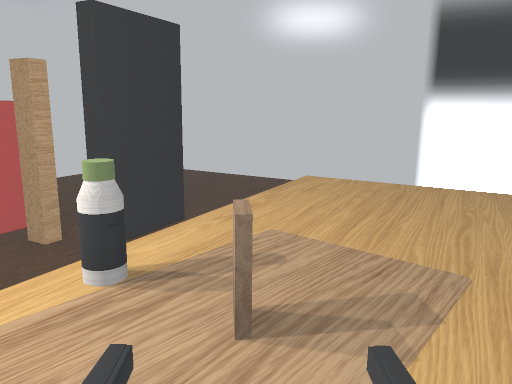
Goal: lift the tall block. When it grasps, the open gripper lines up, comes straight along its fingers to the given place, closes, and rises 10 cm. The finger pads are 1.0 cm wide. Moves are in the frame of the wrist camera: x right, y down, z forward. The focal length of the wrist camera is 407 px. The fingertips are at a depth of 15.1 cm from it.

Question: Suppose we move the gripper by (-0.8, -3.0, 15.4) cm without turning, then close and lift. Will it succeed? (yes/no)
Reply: yes
